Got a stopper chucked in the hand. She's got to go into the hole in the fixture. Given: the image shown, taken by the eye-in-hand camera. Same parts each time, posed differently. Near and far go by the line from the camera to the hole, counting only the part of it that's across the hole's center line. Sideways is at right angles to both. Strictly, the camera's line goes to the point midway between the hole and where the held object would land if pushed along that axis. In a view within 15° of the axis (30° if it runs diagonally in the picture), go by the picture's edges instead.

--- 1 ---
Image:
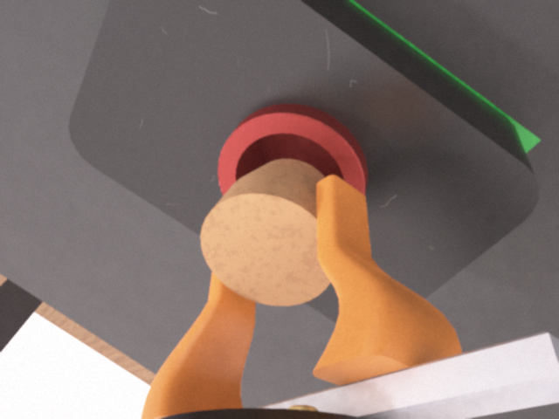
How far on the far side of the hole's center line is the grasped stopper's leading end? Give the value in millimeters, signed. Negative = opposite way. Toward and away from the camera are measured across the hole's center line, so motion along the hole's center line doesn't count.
+1.3
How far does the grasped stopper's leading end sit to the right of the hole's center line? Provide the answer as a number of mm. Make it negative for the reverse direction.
+1.9
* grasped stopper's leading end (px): [291, 196]
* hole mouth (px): [288, 185]
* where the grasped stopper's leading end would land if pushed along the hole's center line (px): [293, 191]

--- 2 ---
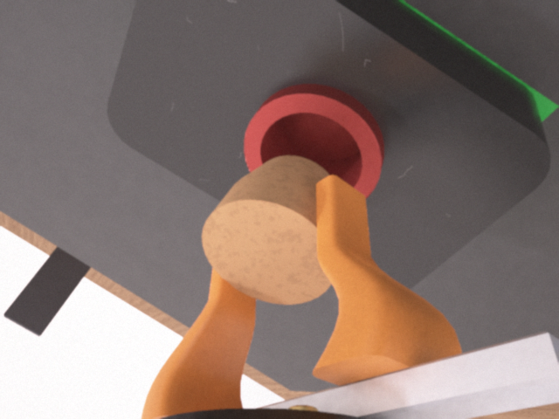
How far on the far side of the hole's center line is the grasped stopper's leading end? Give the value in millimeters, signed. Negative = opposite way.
0.0
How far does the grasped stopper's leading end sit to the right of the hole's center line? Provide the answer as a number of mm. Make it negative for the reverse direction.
0.0
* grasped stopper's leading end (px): [295, 192]
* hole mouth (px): [309, 160]
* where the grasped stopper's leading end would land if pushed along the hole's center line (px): [309, 160]

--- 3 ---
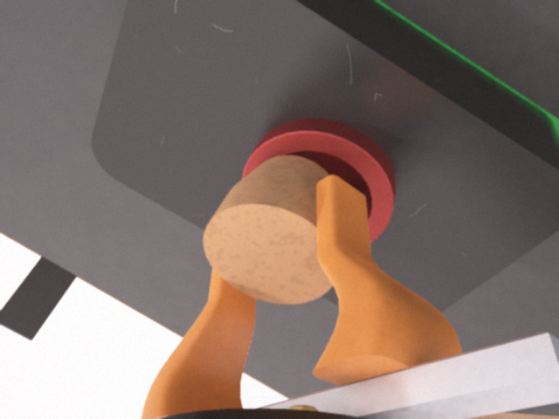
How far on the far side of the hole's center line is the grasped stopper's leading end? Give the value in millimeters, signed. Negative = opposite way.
-0.6
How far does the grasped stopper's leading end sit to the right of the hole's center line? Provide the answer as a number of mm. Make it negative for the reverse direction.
-6.0
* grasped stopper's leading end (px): [293, 191]
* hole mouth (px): [314, 199]
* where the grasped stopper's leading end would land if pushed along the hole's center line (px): [294, 190]

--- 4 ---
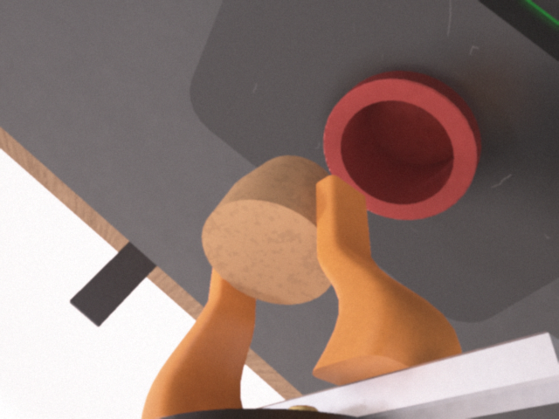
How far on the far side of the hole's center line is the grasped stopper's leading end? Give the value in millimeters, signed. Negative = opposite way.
+16.8
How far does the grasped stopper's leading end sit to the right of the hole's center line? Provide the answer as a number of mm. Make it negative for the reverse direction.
-14.8
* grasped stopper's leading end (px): [295, 192]
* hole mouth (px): [394, 155]
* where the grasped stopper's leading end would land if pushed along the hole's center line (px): [320, 163]

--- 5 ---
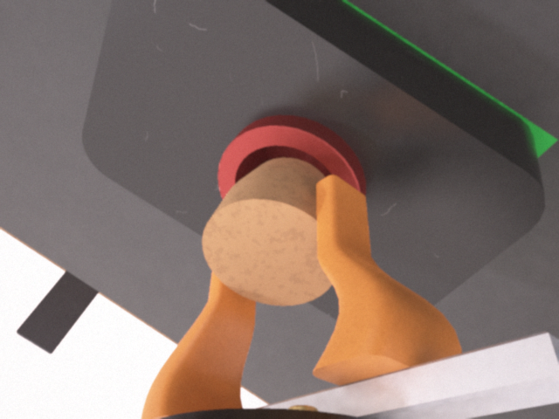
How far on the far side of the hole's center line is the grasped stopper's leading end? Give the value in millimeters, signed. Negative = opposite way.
-2.0
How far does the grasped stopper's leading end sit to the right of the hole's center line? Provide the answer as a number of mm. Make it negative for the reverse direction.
+0.8
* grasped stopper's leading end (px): [289, 194]
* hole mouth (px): [286, 195]
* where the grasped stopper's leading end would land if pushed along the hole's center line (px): [291, 191]

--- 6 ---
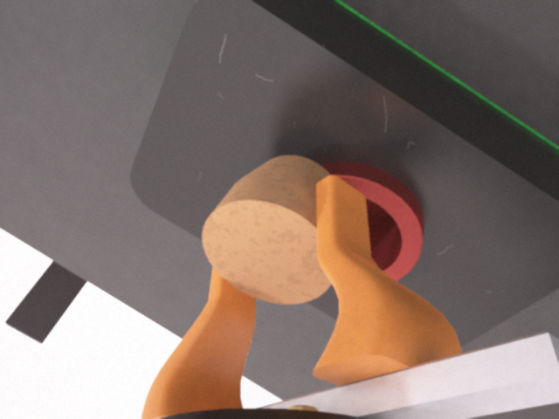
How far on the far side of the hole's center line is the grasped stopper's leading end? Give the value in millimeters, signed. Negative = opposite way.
-10.3
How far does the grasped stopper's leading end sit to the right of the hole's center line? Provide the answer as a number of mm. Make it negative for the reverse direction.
-17.0
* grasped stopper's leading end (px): [296, 191]
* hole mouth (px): [345, 237]
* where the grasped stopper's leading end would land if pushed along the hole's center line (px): [297, 189]

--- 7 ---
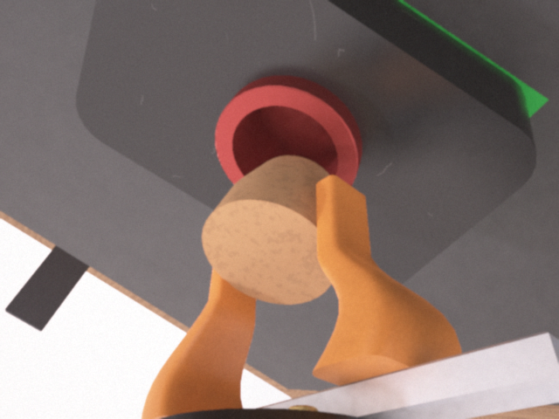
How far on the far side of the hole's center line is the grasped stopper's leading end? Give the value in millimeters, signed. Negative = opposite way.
+2.3
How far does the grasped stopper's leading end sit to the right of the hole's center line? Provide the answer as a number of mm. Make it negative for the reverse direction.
+7.3
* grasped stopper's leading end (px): [295, 192]
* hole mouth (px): [283, 156]
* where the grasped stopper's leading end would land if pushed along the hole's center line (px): [304, 173]
